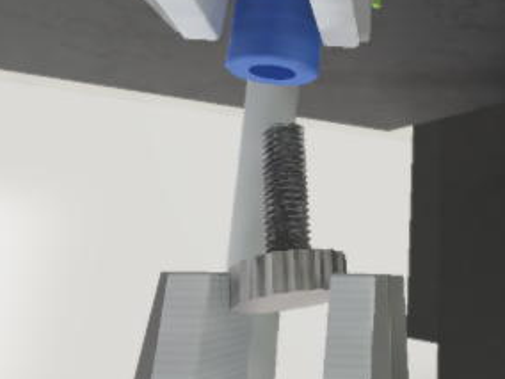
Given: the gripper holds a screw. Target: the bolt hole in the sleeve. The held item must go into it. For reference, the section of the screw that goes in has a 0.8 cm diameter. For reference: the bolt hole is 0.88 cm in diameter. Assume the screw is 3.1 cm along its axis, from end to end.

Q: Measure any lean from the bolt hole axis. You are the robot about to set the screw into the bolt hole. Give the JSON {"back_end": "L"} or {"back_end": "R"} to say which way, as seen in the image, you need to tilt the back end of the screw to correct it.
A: {"back_end": "L"}

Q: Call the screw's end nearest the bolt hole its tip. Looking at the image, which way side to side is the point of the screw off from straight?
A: Left

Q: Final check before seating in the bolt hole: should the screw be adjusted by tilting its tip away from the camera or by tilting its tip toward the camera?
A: It should be adjusted by tilting its tip 10.9° toward the camera.

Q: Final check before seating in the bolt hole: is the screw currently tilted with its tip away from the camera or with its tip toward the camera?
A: It is tilted with its tip 10.9° away from the camera.

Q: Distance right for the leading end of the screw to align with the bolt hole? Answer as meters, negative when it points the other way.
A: -0.0032

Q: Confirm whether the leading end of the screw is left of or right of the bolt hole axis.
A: Right
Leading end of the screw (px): x=283, y=130
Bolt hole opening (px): x=272, y=72
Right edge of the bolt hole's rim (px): x=296, y=75
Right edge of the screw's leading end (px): x=304, y=129
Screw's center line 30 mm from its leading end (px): x=290, y=294
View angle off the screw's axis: 66.5°
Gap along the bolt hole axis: 0.0107 m
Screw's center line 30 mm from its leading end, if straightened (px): x=265, y=298
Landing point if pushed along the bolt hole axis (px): x=289, y=77
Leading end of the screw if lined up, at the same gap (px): x=266, y=126
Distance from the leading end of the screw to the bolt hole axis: 0.0036 m
